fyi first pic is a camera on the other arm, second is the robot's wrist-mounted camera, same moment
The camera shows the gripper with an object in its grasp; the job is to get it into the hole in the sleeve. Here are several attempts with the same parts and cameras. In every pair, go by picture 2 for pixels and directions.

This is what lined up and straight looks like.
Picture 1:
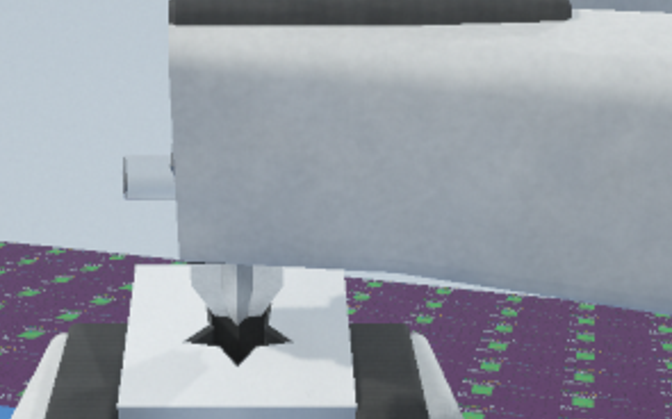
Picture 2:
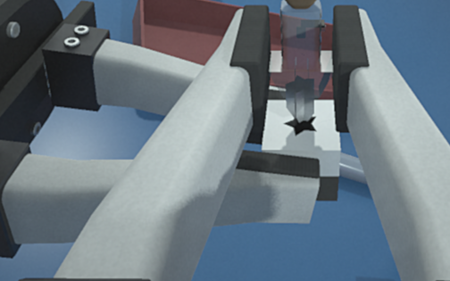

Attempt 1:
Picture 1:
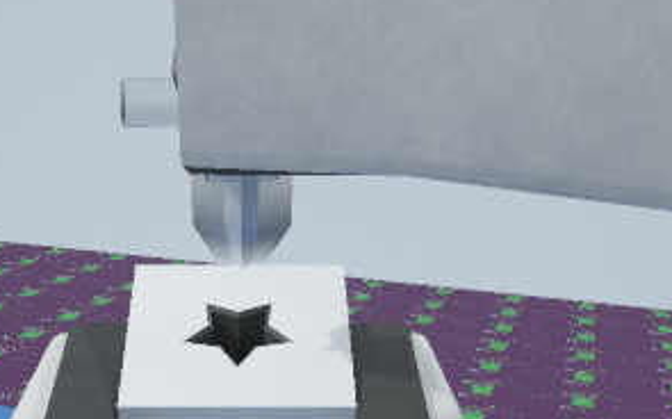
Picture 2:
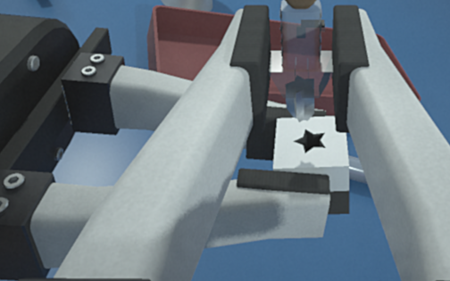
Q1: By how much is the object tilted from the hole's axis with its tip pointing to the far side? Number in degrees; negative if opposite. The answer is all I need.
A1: 0
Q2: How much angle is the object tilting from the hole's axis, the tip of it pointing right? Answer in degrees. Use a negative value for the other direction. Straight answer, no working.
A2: -3
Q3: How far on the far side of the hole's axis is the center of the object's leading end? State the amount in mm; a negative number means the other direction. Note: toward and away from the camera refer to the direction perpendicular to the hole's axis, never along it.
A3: 0
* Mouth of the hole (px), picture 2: [310, 140]
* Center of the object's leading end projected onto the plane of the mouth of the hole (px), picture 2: [303, 142]

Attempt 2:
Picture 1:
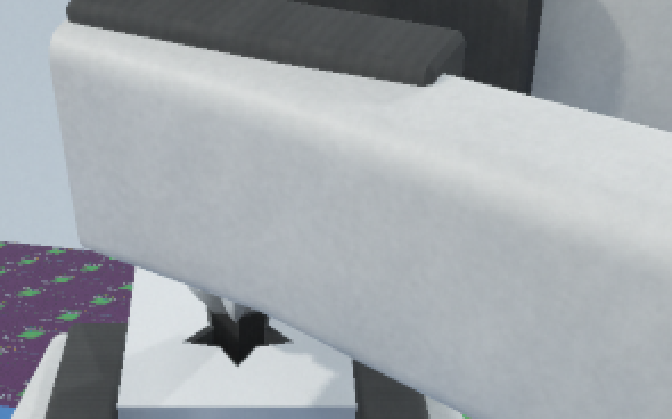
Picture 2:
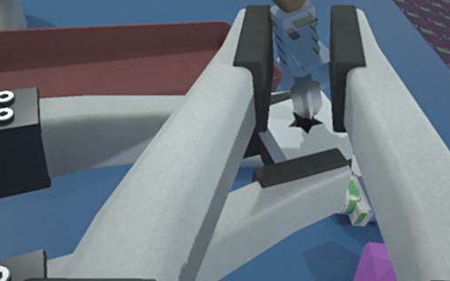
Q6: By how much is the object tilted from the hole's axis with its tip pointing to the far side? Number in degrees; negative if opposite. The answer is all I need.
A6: +1
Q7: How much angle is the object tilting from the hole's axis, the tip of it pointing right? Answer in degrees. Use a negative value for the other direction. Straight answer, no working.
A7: +8
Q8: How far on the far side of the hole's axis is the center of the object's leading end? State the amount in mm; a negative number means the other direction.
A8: +1
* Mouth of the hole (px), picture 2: [305, 120]
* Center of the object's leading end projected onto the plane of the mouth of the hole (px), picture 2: [309, 118]

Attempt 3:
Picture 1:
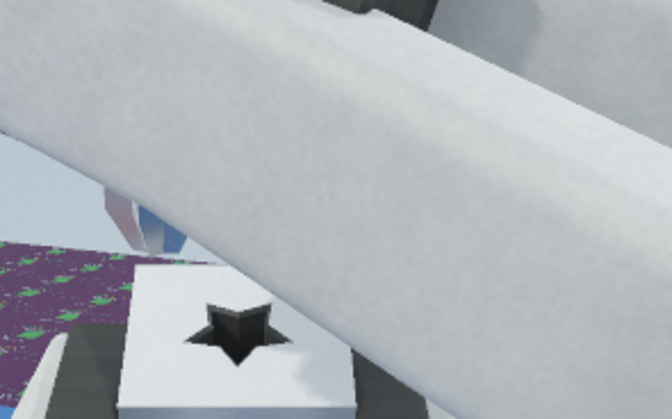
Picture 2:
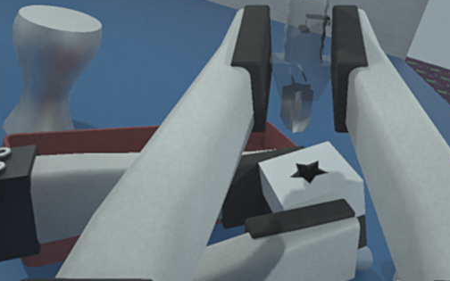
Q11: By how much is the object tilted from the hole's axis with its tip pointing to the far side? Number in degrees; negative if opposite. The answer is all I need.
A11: -5
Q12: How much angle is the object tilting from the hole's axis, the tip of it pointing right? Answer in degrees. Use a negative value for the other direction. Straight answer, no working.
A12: -12
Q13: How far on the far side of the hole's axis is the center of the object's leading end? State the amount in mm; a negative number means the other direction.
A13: +7
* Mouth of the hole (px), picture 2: [308, 171]
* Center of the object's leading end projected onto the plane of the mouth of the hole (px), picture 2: [298, 158]

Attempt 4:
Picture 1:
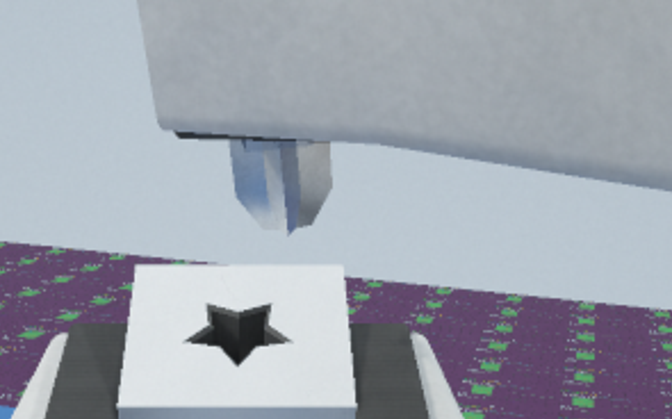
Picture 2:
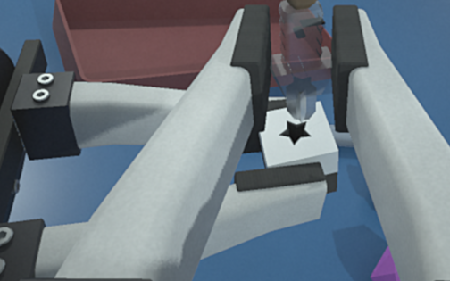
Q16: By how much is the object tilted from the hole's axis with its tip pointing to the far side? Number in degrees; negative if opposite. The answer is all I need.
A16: -6
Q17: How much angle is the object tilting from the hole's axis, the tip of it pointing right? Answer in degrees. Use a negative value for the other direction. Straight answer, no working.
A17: -2
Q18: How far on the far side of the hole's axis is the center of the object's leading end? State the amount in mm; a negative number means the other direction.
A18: -4
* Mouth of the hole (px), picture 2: [295, 131]
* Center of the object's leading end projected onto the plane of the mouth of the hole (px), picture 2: [302, 141]
